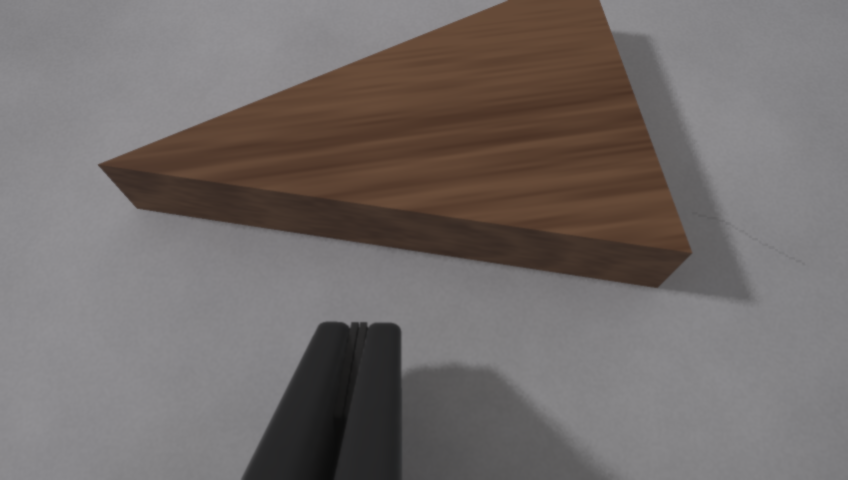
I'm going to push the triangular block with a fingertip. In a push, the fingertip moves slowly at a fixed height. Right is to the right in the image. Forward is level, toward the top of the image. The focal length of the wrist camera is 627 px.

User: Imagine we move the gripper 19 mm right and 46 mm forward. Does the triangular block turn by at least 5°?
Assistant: No
